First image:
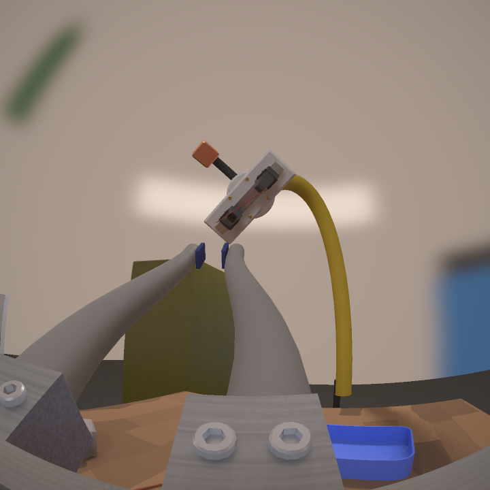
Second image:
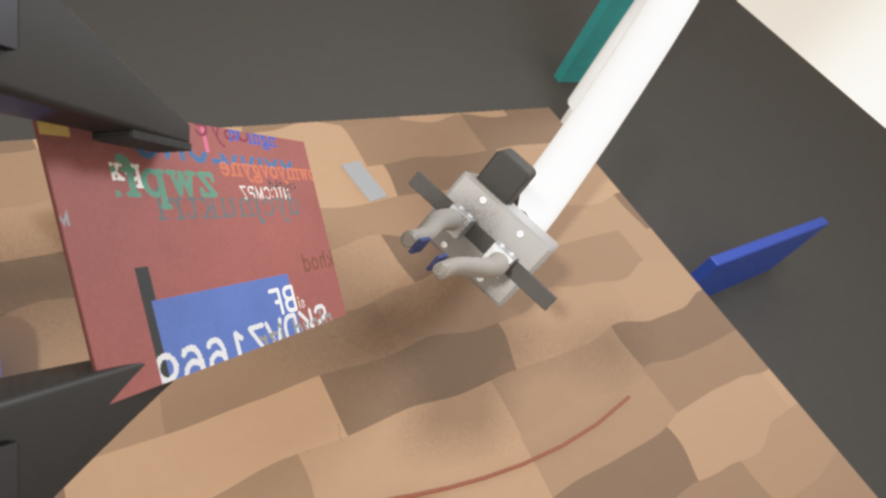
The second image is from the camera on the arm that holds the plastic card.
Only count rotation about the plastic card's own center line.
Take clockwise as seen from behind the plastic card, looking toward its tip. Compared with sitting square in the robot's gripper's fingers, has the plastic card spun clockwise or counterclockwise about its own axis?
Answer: Counterclockwise
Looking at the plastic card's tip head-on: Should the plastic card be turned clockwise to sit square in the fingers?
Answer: No
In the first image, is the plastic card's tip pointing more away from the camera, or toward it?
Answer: Toward
